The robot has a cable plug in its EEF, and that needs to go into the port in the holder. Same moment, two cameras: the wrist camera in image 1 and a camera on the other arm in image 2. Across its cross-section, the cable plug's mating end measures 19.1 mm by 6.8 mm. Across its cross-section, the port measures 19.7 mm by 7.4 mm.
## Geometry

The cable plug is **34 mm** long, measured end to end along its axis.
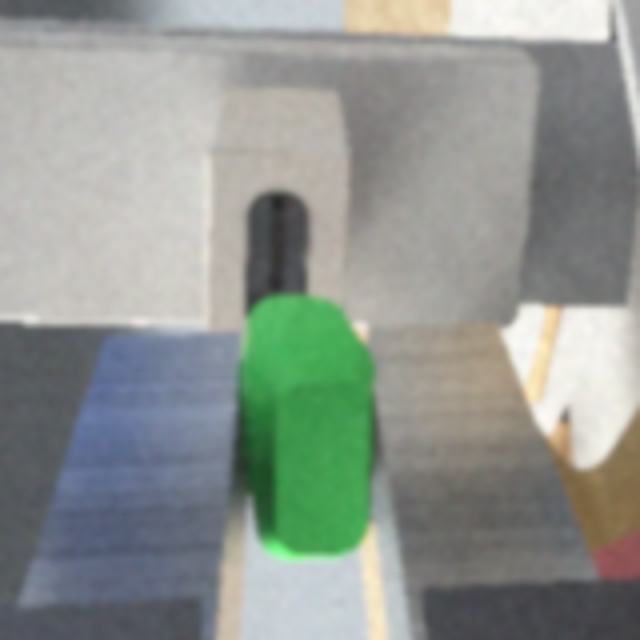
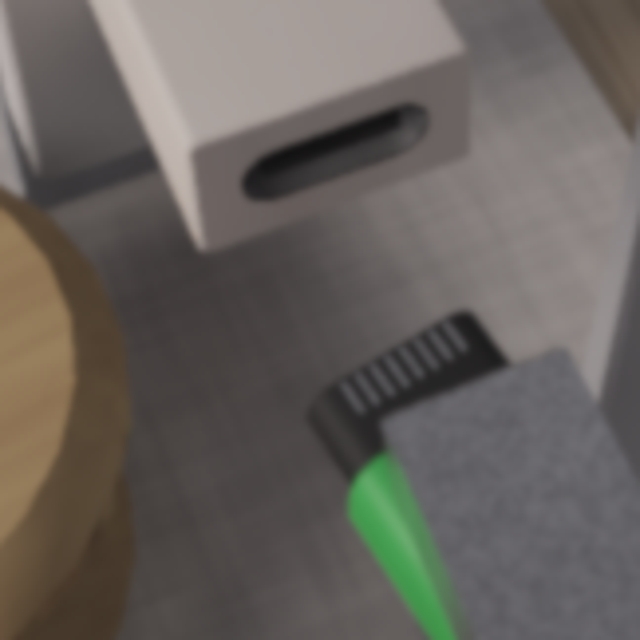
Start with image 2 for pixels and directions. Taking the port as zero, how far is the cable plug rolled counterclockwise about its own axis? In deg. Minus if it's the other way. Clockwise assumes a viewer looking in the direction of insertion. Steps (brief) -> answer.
Across its tip, its midline runs from (305, 415) to (472, 316)
Matched to the port, that would run from (305, 416) to (472, 316)
So it's rolled about 0°
Answer: 0
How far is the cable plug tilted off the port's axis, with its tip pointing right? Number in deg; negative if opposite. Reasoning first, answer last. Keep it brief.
Tip at (390, 365)
10 mm back along its center line: (449, 448)
If it were straight, that would be at (433, 452)
The difference has a component of 16.7 px right
At about 10.92 px/mm, that's 16.7 / 10.92 = 1.5 mm
Its back end leans asin(1.5 / 10) = 9° that way, so its tip points left
Answer: -9
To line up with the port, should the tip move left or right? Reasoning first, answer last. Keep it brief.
Tip at (390, 365), port at (336, 152)
Gap along the axis ≈ 23.9 mm
Pushed straight in, it lands at (297, 175)
Its miss has a component of 45.3 px left
Scale that way ≈ 9.86 px/mm
Offset = 45.3 / 9.86 = 4.6 mm
Answer: right
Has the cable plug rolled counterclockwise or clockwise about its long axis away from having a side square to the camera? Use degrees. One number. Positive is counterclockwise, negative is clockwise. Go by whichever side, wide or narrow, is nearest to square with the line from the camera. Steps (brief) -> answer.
Across its tip, its midline runs from (305, 415) to (472, 316)
Square to the camera, that would run from (309, 426) to (470, 304)
So it's rolled about 17° clockwise
Answer: -17
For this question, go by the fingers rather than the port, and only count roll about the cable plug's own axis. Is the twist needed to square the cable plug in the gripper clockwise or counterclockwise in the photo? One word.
counterclockwise
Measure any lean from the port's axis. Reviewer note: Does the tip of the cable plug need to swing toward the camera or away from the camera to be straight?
The tip needs to swing 7° away from the camera.
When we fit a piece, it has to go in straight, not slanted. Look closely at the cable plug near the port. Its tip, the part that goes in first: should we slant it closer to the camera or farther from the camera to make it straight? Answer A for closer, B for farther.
B
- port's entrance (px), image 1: (276, 265)
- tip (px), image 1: (287, 372)
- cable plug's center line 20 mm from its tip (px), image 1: (306, 424)
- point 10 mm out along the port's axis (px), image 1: (276, 292)
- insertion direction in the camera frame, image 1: [-0.06, -0.32, 0.94]
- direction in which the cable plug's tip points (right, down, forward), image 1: [-0.15, -0.15, 0.98]
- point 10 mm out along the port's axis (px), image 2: (374, 227)
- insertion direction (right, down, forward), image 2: [-0.38, -0.63, 0.67]
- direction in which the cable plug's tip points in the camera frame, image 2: [-0.54, -0.63, 0.55]
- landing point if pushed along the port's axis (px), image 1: (287, 296)
